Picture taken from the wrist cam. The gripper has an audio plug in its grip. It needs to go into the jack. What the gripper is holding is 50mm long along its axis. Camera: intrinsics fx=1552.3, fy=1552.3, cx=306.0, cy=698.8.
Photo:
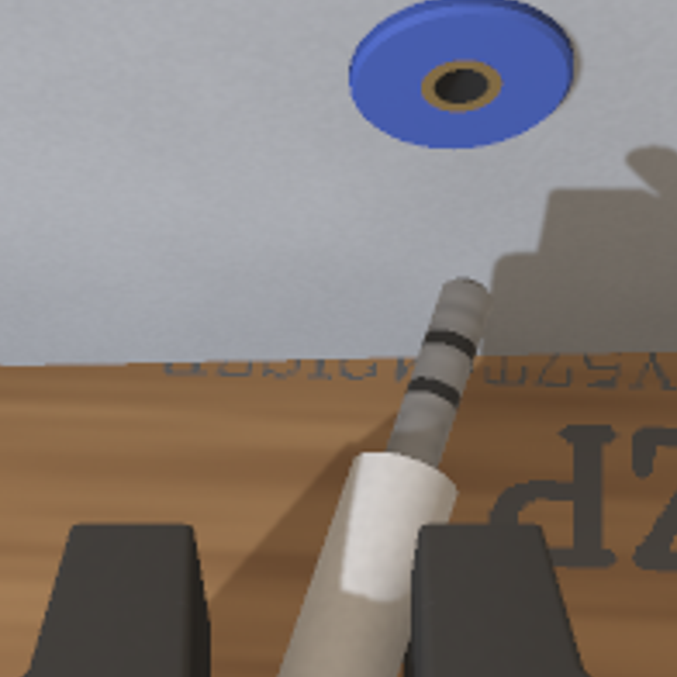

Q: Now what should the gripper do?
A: Tilt the audio plug's tail end 18.5° right, pivoting on its tip. Move the audio plug 1.0 mm to the far side. Then guide it straight in.
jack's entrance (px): (461, 86)
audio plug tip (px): (469, 288)
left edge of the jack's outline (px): (433, 88)
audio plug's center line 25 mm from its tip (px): (350, 637)
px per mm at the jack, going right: 14.7
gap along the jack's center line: 16.0 mm
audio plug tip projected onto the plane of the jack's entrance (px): (463, 76)
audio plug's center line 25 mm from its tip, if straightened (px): (481, 655)
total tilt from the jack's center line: 18.6°
